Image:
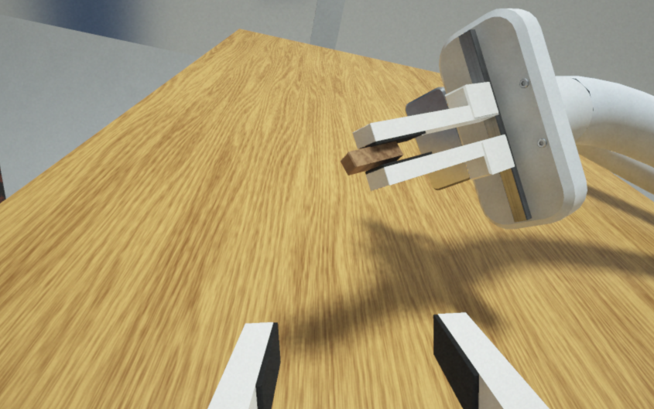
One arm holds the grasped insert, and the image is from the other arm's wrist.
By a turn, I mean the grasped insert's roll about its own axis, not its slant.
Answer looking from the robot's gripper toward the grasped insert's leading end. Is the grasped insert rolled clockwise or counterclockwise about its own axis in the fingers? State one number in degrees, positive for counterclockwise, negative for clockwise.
-16
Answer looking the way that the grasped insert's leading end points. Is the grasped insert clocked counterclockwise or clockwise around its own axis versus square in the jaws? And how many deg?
clockwise, 16°
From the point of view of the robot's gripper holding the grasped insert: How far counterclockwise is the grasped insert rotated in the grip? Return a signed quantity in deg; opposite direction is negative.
-16
